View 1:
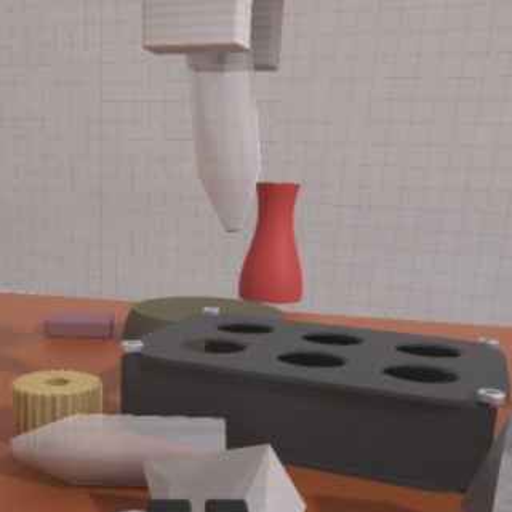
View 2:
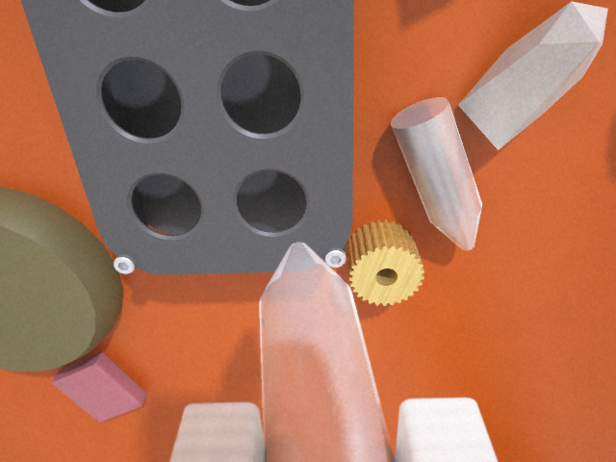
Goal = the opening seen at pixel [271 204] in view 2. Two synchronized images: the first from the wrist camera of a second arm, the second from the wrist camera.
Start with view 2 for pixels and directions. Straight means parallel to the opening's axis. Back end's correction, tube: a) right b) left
b
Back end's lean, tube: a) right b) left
a
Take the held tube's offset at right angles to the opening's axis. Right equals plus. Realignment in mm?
-8.3 mm
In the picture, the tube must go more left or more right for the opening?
More left
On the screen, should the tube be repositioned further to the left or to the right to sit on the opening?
It should be repositioned further to the left.
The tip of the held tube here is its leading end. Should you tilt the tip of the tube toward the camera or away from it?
away
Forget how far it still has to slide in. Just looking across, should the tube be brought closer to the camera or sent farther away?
farther away
